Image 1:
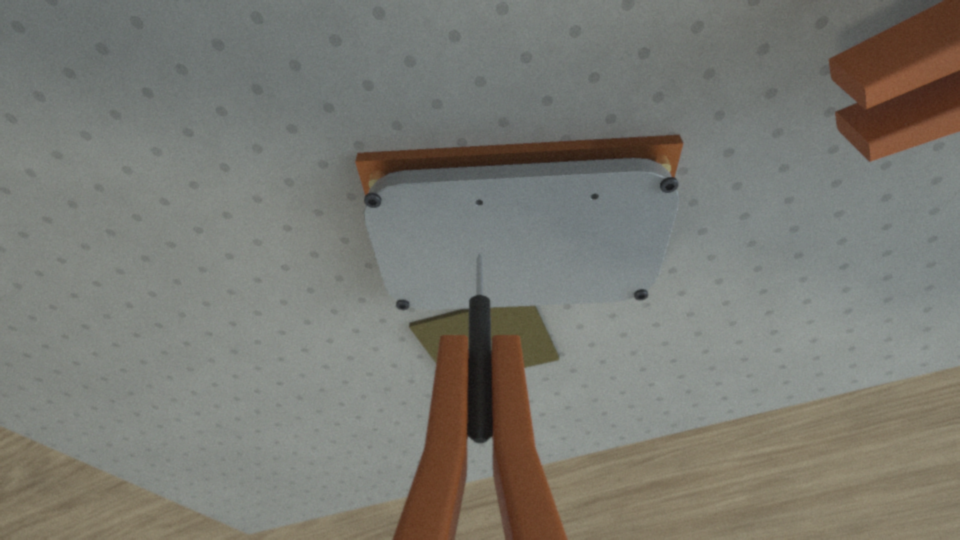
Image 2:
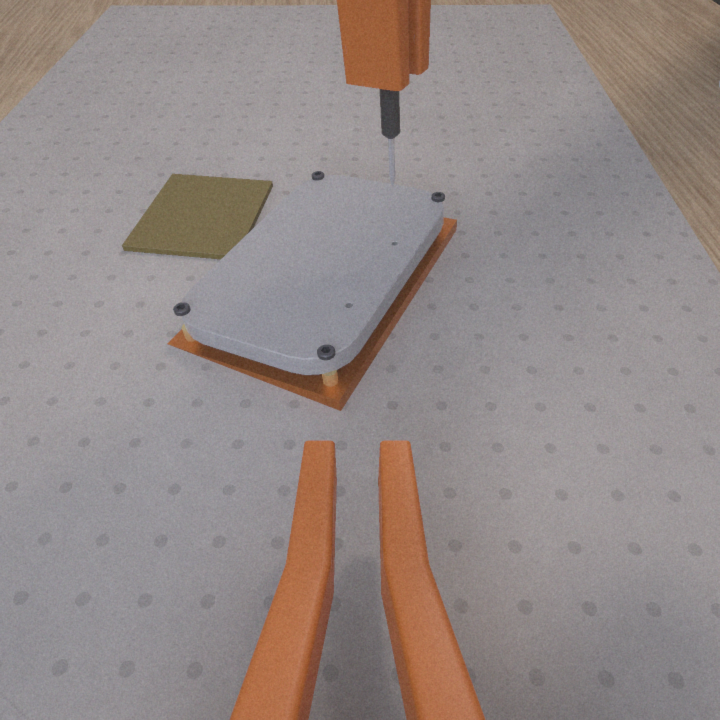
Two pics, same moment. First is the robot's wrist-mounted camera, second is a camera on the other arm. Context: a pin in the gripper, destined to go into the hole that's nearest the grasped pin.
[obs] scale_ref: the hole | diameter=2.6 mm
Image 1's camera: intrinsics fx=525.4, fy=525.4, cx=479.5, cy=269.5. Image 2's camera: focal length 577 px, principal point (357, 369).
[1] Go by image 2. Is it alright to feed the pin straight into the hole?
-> Yes. It's lined up and straight, so slide it straight in.
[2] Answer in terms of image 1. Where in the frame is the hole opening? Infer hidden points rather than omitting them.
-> (479, 202)
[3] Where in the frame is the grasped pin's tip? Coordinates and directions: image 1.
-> (479, 252)
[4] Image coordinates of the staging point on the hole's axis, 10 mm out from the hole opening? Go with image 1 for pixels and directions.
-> (479, 223)
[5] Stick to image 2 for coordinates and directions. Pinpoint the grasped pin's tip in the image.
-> (392, 186)
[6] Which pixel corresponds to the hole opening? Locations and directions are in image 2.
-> (394, 243)
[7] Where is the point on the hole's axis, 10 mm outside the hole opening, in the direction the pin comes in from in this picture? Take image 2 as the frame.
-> (393, 220)
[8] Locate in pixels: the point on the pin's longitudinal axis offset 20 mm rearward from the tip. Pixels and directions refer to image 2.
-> (390, 130)
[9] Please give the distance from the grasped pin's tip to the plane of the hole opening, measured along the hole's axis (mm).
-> 23.5
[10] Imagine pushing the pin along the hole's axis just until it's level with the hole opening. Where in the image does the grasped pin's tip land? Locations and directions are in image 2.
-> (394, 243)
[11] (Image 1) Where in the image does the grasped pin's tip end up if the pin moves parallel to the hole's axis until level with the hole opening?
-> (479, 202)
